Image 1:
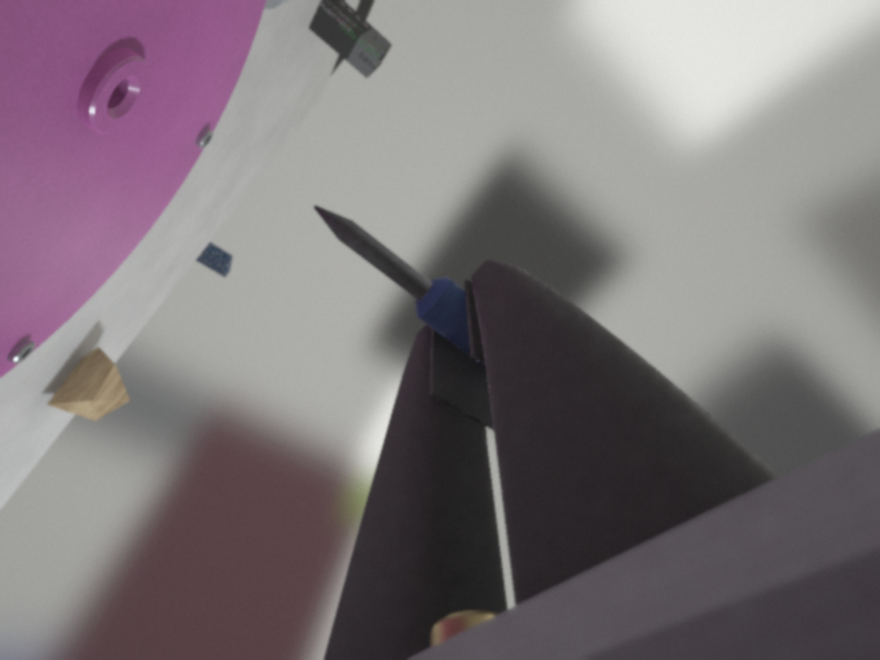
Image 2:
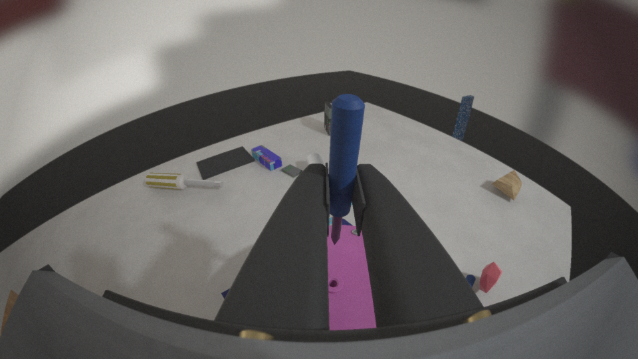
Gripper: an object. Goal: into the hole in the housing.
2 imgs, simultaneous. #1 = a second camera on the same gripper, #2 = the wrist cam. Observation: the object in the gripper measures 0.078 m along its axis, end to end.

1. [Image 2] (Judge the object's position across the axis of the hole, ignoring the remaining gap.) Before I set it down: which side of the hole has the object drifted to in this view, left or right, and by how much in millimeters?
Left, 1.2 millimeters
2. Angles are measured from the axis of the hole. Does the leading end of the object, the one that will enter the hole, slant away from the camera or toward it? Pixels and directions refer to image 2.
away
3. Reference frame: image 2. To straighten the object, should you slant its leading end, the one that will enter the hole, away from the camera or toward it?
toward
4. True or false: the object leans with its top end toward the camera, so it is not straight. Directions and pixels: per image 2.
True
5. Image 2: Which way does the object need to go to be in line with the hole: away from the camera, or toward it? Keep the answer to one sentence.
It needs to go toward the camera.
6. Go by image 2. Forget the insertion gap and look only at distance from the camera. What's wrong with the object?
Too far from the camera.
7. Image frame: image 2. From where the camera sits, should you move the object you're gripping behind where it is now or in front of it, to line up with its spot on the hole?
In front
